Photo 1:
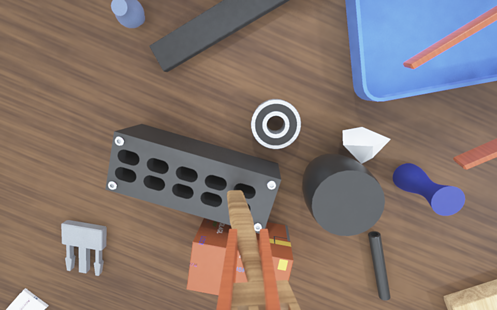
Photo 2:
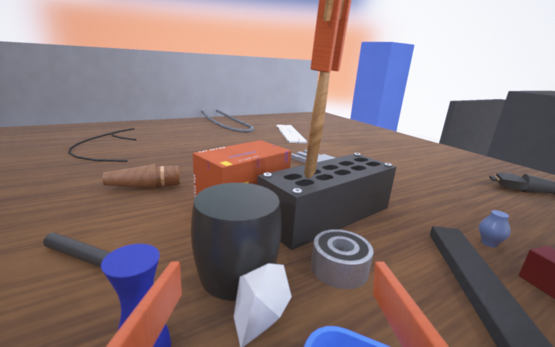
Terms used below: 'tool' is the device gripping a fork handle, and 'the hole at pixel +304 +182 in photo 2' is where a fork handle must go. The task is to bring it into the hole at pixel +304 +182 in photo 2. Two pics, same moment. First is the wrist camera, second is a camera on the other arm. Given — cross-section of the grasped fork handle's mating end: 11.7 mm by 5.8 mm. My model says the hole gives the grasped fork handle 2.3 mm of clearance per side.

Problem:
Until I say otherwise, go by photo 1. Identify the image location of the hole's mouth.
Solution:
[244, 191]
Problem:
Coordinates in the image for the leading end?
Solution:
[234, 192]
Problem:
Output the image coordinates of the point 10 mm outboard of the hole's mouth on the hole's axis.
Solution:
[243, 196]
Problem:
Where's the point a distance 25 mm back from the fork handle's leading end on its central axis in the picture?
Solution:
[237, 203]
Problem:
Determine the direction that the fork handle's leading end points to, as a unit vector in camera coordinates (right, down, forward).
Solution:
[-0.12, -0.11, 0.99]
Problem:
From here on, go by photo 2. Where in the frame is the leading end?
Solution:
[309, 176]
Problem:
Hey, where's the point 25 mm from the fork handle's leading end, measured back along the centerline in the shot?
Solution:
[313, 147]
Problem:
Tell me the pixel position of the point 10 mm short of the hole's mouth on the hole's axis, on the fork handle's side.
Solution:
[305, 170]
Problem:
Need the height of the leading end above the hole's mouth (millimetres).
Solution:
3.1 mm
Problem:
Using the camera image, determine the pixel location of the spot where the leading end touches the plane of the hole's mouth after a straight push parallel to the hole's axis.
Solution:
[308, 179]
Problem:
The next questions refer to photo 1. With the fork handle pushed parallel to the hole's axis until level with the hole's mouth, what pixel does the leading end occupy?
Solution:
[235, 191]
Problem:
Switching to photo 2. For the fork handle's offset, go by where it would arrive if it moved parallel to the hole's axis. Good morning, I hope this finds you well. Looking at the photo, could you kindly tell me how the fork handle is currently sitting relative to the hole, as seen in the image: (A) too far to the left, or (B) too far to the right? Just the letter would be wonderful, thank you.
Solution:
B
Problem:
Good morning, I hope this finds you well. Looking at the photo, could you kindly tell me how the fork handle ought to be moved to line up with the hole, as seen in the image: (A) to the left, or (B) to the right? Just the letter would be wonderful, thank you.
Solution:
A
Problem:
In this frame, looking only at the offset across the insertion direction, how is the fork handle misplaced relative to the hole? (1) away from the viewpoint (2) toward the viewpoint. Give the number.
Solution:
1
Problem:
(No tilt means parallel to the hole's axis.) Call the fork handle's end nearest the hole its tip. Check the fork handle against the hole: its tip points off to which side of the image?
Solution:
Left
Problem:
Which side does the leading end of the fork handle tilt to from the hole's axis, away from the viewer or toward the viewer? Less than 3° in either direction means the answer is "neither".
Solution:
away
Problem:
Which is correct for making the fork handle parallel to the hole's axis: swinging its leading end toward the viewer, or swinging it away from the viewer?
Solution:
toward
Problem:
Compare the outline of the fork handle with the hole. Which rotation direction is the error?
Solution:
Counterclockwise
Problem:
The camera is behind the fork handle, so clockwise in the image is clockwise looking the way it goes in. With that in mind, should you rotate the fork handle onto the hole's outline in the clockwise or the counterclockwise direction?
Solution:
Rotate it in the clockwise direction.
